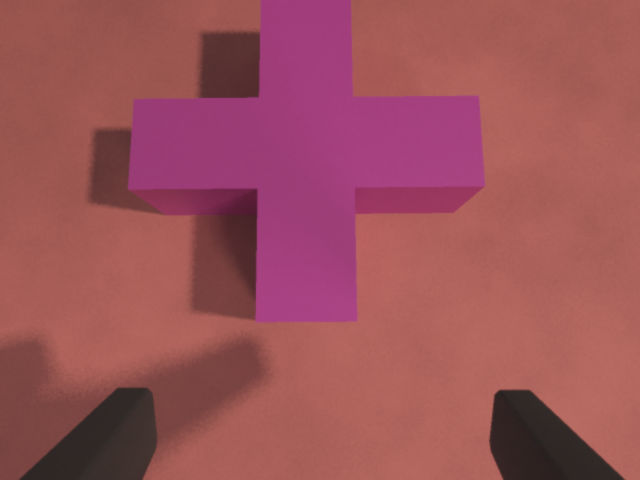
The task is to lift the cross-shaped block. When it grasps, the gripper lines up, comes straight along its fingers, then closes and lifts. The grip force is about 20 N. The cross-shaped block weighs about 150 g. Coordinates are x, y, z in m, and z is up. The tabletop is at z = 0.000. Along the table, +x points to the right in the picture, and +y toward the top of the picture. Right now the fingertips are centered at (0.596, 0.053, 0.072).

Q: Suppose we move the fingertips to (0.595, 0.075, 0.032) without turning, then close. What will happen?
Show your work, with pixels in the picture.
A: Open fingertips: (202, 306) and (431, 307)
Their height above the table: 0.032 m
Way in: clear.
The fingers overlap it by 0.003 m from their tips.
Width at the pads: 0.027 m
Once gripped, the pads press on it head-on.
Weight: about 150 g
Center of mass: (307, 161)
The pads can hold that.
Answer: It's held firmly, and lifts cleanly.

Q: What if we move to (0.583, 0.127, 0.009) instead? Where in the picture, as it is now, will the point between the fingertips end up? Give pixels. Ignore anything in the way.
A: (283, 157)

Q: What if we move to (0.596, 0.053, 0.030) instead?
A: (323, 387)

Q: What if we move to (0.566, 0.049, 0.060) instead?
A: (182, 427)

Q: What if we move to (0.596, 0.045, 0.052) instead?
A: (323, 437)

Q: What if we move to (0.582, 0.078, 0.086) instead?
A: (235, 283)
